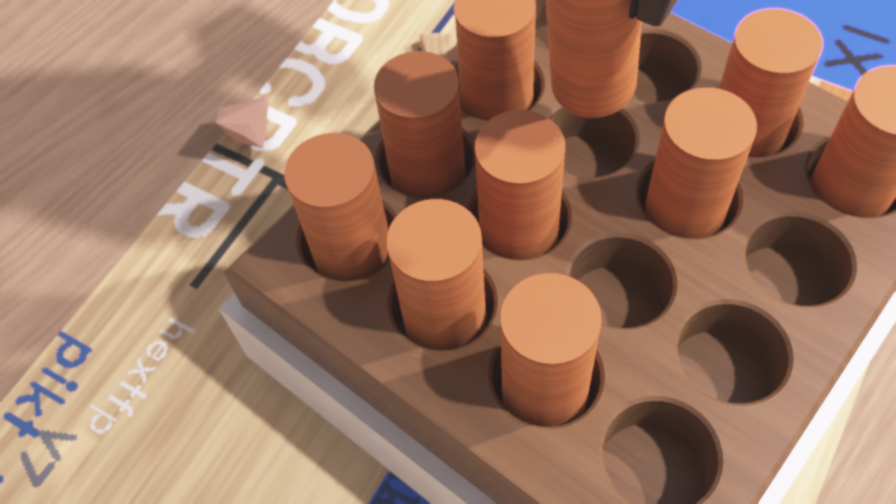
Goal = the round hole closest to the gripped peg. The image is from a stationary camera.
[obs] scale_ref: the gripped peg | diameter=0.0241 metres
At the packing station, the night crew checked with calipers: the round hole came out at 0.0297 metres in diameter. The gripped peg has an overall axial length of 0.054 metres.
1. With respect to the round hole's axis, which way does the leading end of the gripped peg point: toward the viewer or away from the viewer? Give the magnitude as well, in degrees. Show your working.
Leading end at (593, 81)
30 mm back along its center line: (594, 16)
If it were straight, that would be at (602, 5)
The difference has a component of 10.9 px toward the viewer
At about 2.87 px/mm, that's 10.9 / 2.87 = 3.8 mm
Its tail end leans asin(3.8 / 30) = 7° that way, so its leading end points away from the viewer
So: Away, 7°
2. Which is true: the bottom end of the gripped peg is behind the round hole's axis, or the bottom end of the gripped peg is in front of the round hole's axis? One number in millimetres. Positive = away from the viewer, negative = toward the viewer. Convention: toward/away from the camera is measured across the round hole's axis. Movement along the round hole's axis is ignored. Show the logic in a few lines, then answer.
Leading end at (593, 81), round hole at (588, 136)
Gap along the axis ≈ 29.0 mm
Pushed straight in, it lands at (586, 142)
Its miss has a component of 5.8 px toward the viewer
Scale that way ≈ 2.57 px/mm
Offset = 5.8 / 2.57 = 2.3 mm
So: -2.3
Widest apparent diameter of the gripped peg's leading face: 85 px
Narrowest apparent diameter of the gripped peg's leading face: 71 px
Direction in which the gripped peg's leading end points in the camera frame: [0.14, 0.39, 0.91]
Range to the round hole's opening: 30.1 cm
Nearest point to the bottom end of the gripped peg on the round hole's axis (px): (595, 75)
